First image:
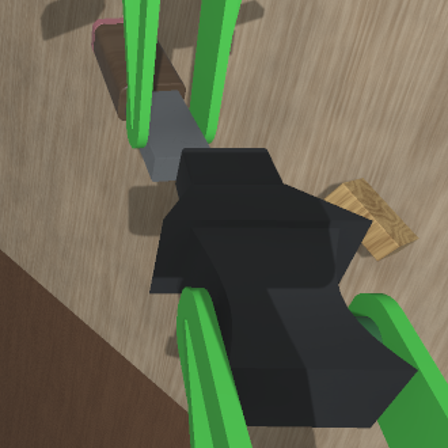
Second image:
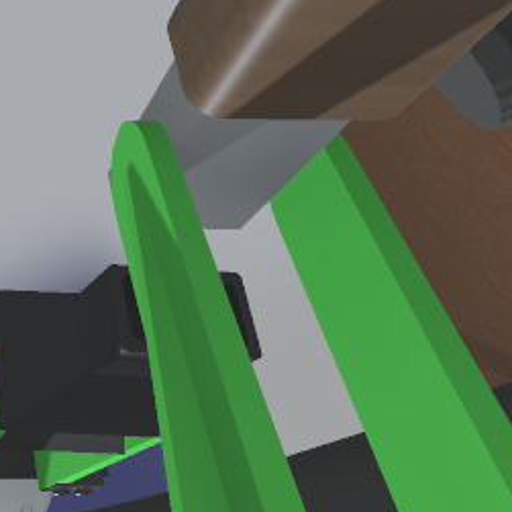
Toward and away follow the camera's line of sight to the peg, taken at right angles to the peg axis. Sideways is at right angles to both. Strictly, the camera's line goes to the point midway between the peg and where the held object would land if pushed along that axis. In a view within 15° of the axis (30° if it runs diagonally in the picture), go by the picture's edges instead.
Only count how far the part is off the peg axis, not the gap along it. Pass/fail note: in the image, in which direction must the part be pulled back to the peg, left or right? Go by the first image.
Left

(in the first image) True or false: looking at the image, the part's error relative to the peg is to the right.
True

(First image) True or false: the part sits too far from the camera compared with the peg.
False

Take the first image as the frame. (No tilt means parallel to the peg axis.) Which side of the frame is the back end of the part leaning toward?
Left

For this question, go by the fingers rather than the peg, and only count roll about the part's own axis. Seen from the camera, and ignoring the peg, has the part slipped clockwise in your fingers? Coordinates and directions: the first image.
No

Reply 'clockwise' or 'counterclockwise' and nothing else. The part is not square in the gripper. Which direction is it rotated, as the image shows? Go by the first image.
counterclockwise

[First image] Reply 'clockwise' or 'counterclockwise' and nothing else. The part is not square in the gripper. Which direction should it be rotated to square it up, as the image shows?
clockwise
